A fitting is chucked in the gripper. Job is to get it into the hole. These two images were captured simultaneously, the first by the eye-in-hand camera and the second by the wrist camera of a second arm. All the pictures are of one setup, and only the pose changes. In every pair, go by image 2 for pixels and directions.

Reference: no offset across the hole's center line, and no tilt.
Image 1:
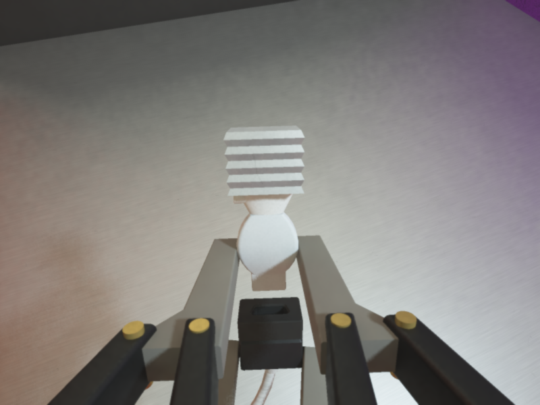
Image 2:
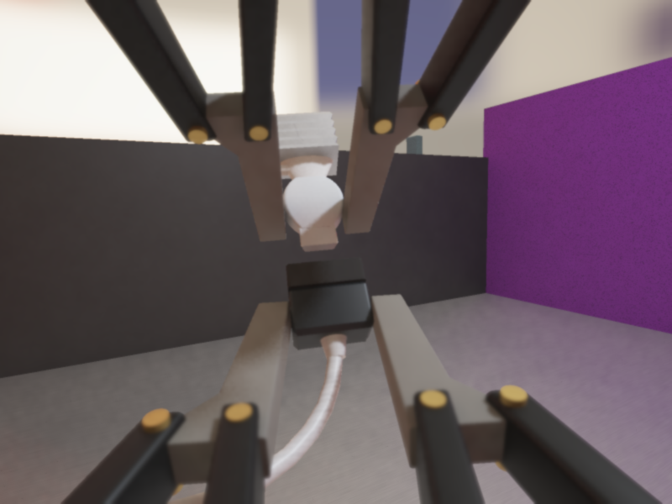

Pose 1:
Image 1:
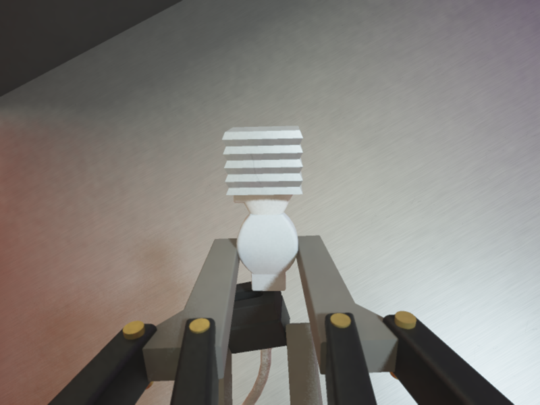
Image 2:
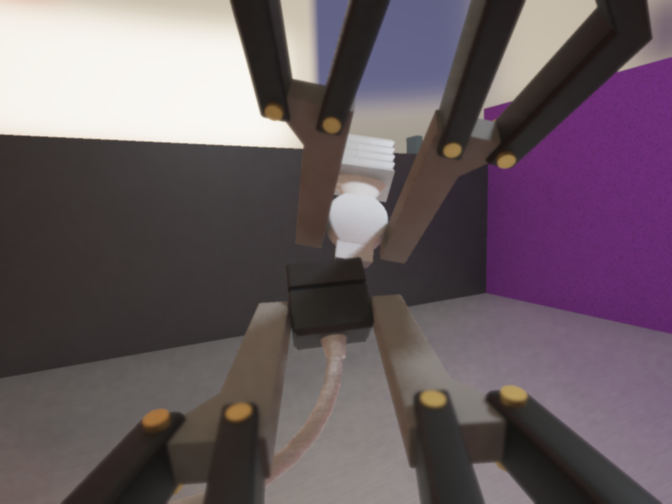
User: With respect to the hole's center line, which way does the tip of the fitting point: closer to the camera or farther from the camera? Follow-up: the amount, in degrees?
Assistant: closer, 9°
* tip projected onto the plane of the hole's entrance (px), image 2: (353, 266)

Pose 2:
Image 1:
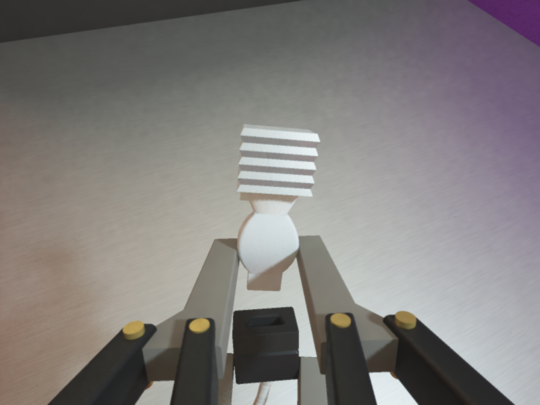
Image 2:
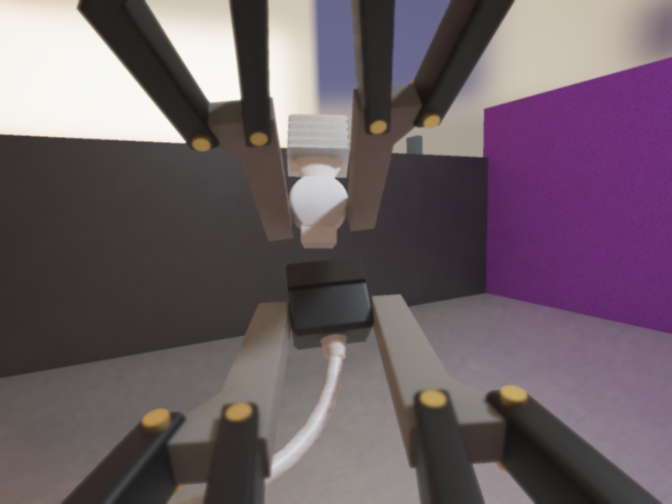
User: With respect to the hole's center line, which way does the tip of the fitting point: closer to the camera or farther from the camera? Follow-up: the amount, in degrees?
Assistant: closer, 1°
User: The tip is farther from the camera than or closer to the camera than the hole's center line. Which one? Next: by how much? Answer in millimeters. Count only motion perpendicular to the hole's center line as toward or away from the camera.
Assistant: farther, 3.1 mm
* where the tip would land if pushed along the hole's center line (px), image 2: (323, 275)

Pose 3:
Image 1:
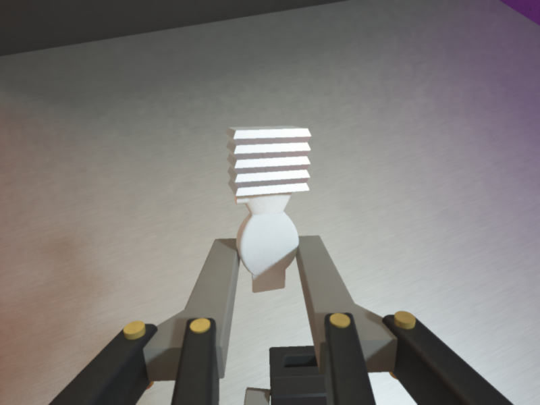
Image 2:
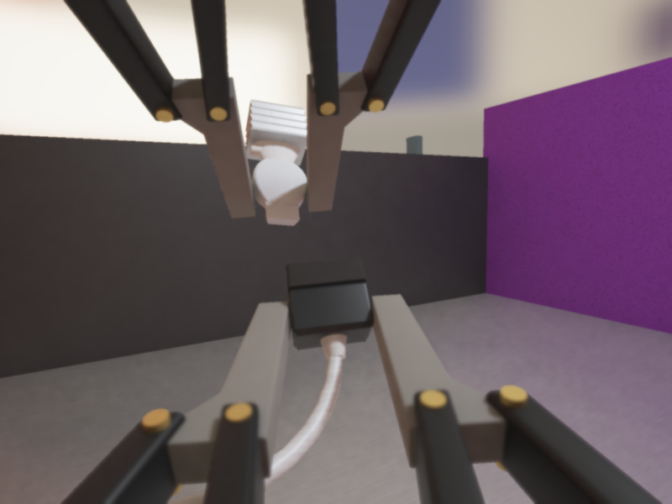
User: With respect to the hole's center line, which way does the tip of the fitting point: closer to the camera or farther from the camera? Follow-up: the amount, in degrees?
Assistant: closer, 1°
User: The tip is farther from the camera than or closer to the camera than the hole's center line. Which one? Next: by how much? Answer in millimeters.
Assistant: farther, 7.3 mm
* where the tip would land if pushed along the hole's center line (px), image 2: (288, 285)

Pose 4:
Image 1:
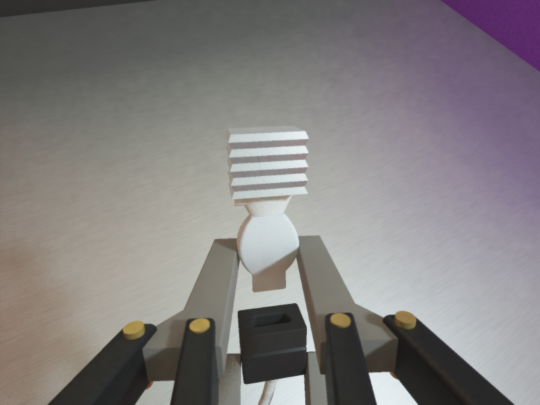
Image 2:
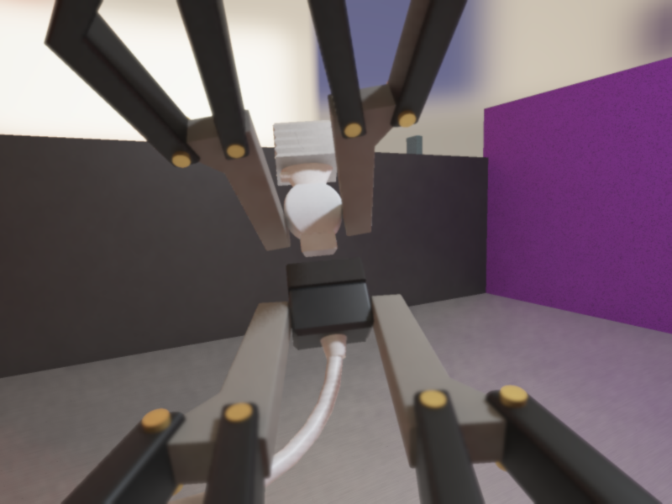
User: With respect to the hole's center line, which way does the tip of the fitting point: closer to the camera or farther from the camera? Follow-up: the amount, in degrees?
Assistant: 0°
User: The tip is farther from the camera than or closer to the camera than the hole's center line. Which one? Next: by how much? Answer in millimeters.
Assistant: farther, 5.1 mm
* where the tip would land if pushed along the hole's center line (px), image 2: (323, 278)

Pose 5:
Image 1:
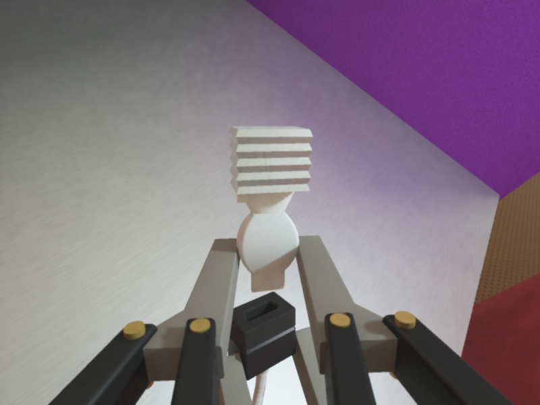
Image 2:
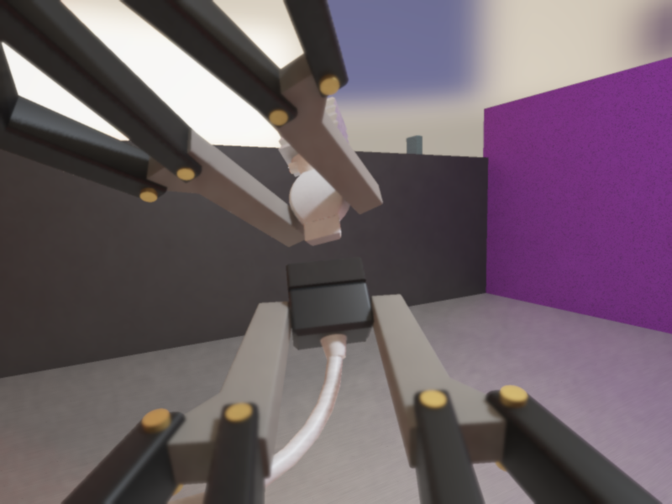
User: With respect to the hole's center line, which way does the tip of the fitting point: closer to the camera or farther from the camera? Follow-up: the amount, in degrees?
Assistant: 0°
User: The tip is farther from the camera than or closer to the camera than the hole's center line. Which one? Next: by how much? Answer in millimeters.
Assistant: closer, 2.7 mm
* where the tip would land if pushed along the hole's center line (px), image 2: (328, 266)
